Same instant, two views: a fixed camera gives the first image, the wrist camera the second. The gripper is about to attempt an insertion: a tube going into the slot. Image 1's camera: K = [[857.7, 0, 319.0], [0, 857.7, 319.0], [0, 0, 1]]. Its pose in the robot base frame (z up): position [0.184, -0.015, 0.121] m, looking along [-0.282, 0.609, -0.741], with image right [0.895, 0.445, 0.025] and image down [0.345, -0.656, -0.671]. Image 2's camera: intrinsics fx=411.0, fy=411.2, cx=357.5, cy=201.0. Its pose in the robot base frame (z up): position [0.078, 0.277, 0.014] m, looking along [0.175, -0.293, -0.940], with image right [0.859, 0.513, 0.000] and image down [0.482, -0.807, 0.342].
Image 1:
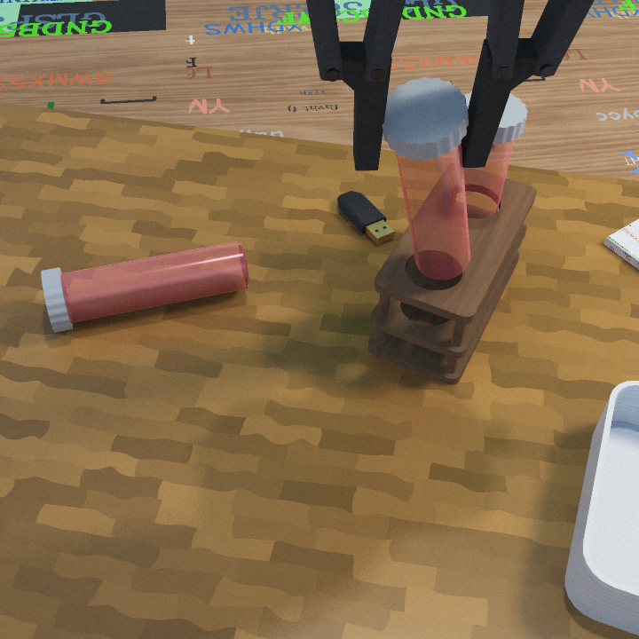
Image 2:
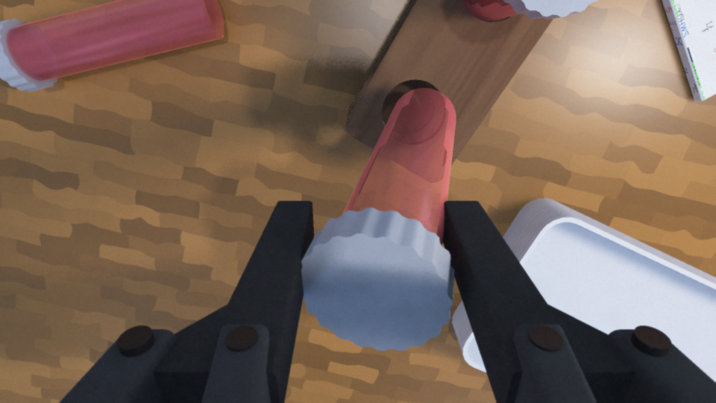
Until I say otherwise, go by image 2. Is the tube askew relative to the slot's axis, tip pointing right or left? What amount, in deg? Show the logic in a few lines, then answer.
Tip at [423, 118]
50 mm back along its center line: [406, 178]
If it were straight, that would be at [450, 145]
The difference has a component of 40.5 px left
At about 3.43 px/mm, that's 40.5 / 3.43 = 11.8 mm
Its tail end leans asin(11.8 / 50) = 14° that way, so its tip points right
Answer: right, 14 degrees
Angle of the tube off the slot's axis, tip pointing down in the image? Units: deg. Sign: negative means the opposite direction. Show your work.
Tip at [423, 118]
50 mm back along its center line: [406, 178]
If it were straight, that would be at [450, 145]
The difference has a component of 35.5 px down in the image
At about 3.35 px/mm, that's 35.5 / 3.35 = 10.6 mm
Its tail end leans asin(10.6 / 50) = 12° that way, so its tip points up in the image
Answer: -12
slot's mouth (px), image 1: [433, 269]
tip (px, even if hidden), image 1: [442, 257]
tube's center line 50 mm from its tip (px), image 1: [434, 192]
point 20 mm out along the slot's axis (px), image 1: [439, 238]
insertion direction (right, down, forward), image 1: [-0.02, 0.67, 0.74]
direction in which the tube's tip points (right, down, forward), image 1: [0.20, 0.47, 0.86]
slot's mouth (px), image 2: [413, 113]
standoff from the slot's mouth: 8.5 mm
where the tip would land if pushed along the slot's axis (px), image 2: [420, 115]
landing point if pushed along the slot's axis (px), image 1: [440, 271]
